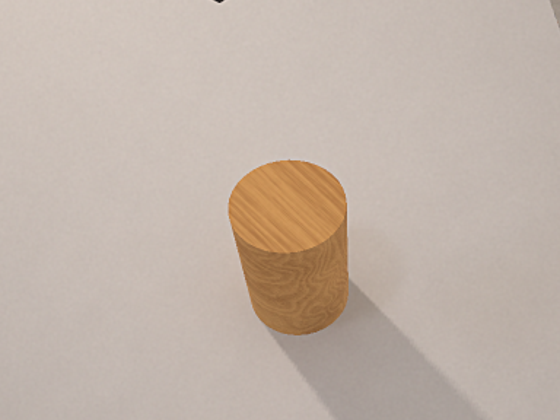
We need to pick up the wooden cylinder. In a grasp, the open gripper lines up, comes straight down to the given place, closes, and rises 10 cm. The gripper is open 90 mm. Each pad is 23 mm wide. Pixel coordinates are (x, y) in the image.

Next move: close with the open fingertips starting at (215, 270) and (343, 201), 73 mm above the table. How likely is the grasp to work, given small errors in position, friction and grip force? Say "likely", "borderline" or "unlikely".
likely
